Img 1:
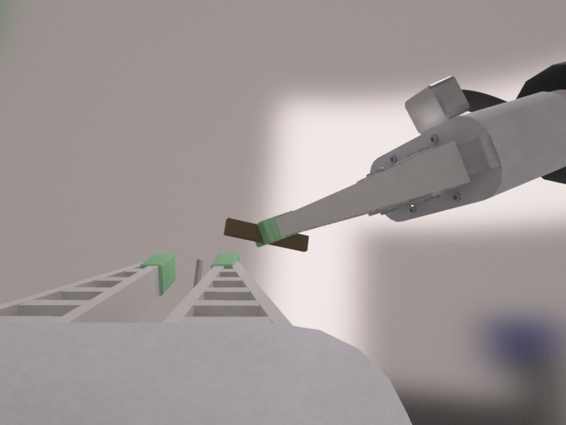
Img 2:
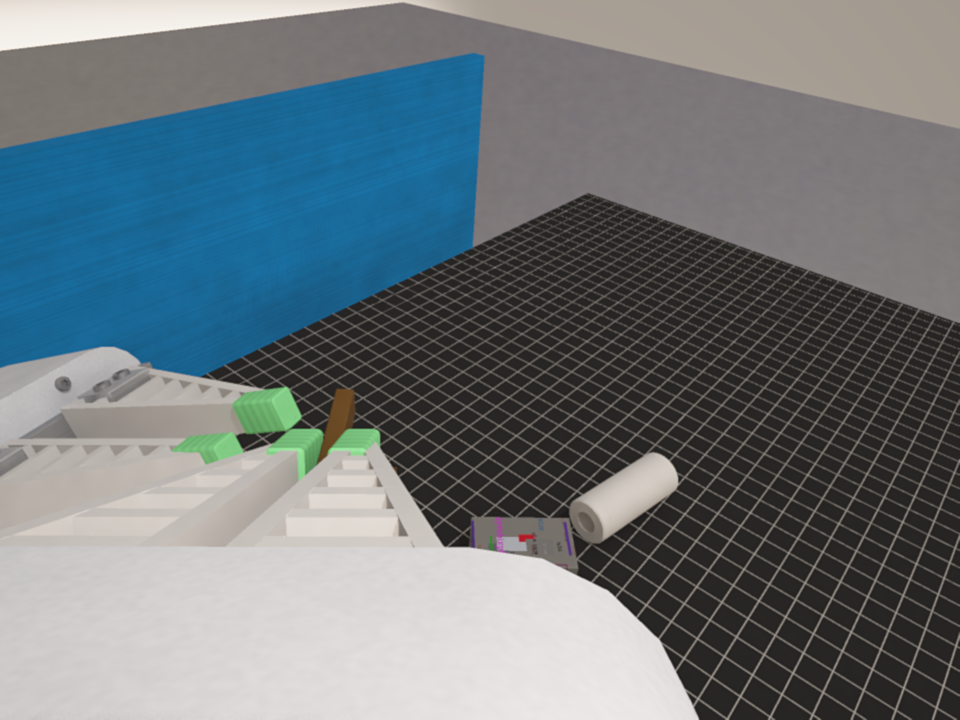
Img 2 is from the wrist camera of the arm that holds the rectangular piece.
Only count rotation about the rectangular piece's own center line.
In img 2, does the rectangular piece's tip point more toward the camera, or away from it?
away
